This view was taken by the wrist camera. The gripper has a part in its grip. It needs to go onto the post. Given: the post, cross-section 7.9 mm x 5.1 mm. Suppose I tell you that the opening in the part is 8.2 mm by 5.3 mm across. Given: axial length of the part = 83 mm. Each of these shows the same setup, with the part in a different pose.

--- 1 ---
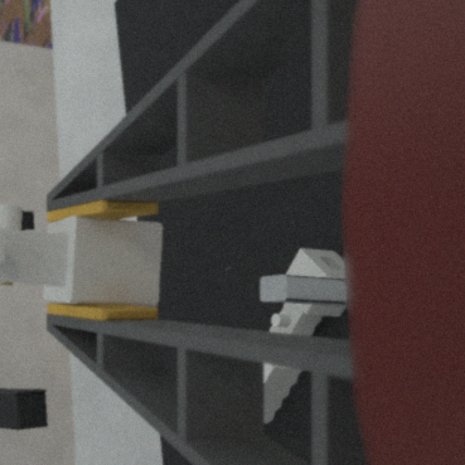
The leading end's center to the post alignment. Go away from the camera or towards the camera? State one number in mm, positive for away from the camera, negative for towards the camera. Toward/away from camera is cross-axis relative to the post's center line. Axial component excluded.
-3
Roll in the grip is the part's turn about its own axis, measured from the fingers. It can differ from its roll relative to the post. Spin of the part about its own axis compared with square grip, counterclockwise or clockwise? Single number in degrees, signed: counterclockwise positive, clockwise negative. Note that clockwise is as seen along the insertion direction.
0
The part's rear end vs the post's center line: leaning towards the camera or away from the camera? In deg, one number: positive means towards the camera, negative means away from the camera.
-5

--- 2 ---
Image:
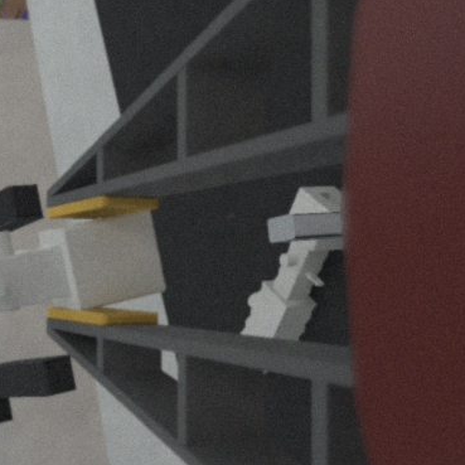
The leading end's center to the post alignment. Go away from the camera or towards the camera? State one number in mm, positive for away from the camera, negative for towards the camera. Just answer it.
2
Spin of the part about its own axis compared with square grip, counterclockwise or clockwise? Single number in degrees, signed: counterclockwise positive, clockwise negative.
-1
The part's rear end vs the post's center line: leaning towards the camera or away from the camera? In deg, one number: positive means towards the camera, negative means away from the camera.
-6

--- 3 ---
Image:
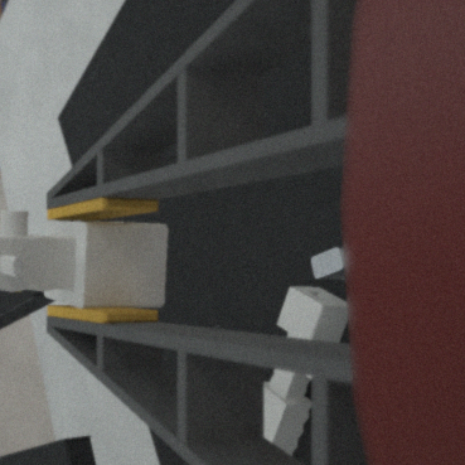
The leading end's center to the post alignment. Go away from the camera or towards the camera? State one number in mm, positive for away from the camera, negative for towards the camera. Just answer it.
1
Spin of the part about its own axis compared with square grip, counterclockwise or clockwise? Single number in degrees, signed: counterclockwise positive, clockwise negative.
-6
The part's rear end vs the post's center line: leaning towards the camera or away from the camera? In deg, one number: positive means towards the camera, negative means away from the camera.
-3

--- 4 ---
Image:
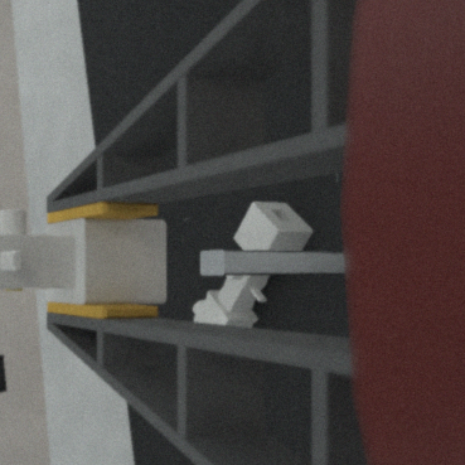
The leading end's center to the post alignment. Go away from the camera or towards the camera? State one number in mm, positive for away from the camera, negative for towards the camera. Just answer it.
0
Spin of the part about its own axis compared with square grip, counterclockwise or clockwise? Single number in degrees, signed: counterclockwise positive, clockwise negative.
0
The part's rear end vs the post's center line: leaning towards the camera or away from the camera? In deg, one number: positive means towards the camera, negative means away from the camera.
0

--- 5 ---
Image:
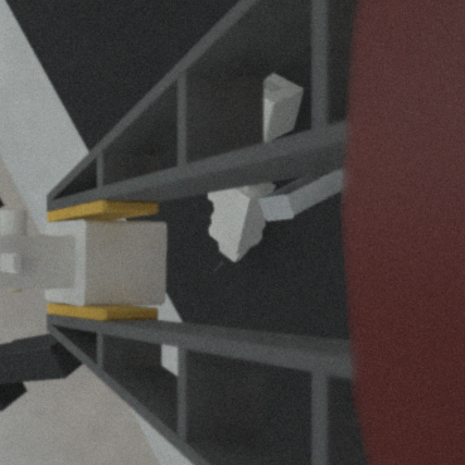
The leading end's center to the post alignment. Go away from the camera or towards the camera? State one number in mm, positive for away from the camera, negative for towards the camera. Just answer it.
-4
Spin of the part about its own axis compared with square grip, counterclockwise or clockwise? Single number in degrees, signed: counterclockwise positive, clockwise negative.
-2

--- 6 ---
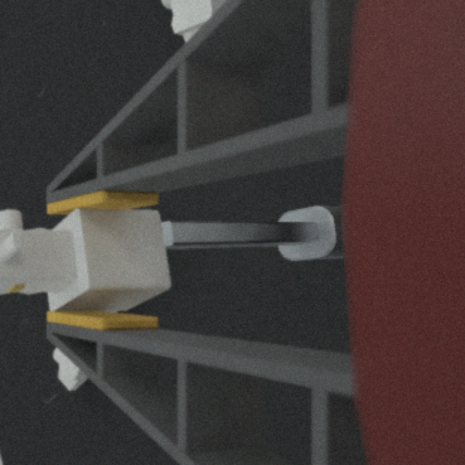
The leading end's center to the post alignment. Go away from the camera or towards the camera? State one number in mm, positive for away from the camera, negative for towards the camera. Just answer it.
6
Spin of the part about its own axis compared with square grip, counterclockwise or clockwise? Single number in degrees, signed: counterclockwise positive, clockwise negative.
17
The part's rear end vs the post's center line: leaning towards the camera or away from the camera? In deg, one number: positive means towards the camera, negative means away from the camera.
-17

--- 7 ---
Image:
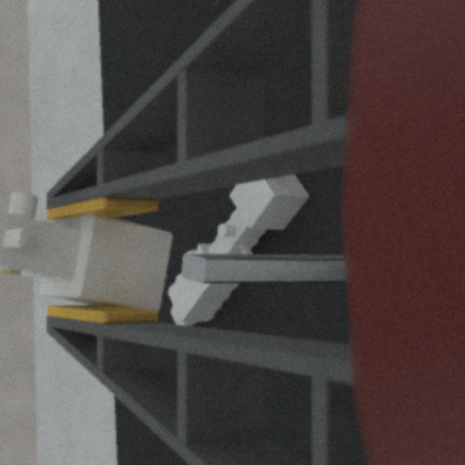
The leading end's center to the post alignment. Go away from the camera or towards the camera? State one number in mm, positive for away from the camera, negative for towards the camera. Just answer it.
1
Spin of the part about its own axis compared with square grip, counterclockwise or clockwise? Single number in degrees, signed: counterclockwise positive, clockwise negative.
0
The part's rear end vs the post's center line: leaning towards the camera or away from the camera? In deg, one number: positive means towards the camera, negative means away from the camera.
1

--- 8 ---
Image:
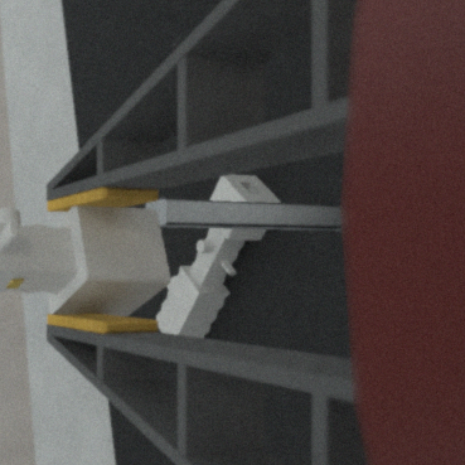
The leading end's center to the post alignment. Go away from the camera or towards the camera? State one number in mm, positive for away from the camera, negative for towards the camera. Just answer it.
5
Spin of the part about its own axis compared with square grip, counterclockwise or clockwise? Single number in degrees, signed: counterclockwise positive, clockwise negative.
24
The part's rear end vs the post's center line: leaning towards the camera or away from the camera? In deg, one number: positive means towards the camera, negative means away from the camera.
-1
